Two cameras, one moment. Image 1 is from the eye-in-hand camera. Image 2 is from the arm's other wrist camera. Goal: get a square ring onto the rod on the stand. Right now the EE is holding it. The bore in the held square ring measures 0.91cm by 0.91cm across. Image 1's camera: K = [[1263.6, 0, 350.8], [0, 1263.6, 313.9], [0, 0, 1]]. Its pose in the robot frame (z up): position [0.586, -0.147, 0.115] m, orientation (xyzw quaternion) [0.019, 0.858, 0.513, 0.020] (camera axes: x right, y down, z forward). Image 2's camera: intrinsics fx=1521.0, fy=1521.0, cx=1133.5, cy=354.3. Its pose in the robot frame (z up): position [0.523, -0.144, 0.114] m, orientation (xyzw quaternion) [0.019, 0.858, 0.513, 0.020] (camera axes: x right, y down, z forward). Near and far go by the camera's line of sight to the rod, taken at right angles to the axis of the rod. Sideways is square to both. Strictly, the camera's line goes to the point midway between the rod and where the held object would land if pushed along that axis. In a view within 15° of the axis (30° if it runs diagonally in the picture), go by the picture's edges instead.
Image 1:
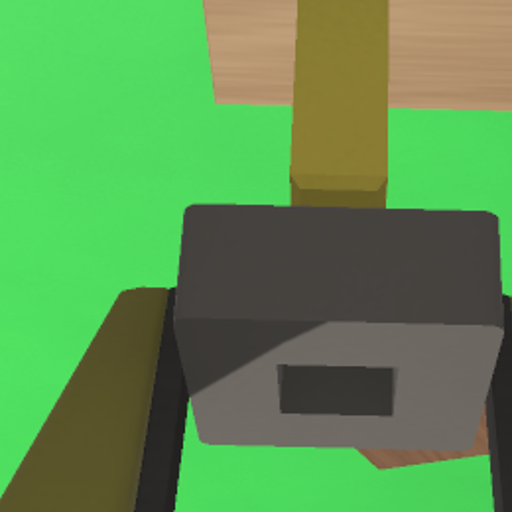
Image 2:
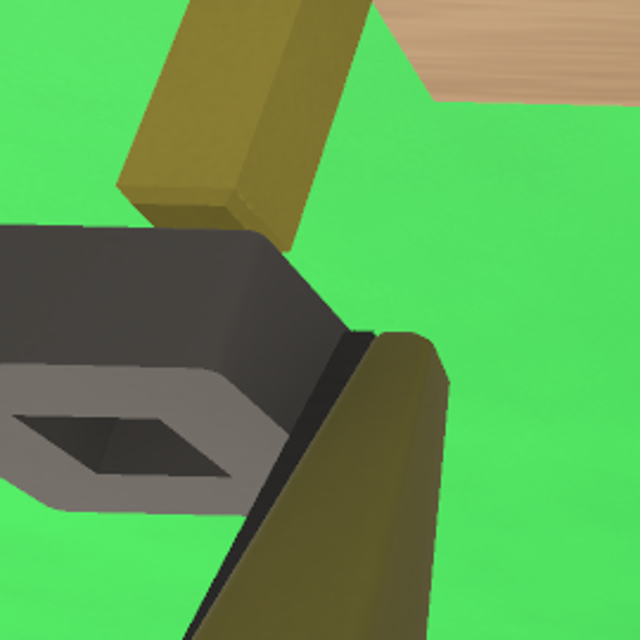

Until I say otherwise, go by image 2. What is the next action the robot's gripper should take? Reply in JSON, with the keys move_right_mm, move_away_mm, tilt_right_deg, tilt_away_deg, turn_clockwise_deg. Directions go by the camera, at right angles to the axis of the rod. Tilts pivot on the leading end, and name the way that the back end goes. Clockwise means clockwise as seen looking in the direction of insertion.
{"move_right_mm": -0.2, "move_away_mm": 0.2, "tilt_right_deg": 0, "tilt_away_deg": 0, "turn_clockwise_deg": 0}

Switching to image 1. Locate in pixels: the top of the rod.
(338, 210)

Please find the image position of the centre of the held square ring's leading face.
(340, 283)

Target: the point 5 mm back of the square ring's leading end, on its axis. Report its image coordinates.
(338, 338)

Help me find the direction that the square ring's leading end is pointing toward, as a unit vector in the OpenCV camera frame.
[0.02, -0.88, 0.47]

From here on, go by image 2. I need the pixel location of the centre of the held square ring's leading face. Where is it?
(174, 317)

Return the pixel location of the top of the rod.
(202, 230)

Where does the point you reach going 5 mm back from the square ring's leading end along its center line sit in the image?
(150, 383)

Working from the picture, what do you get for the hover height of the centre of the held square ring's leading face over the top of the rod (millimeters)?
7

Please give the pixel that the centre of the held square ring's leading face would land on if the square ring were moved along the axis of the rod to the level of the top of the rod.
(205, 229)

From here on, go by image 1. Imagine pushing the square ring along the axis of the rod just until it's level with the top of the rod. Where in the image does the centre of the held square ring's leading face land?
(341, 210)

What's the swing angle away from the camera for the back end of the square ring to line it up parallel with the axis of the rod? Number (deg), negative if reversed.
0
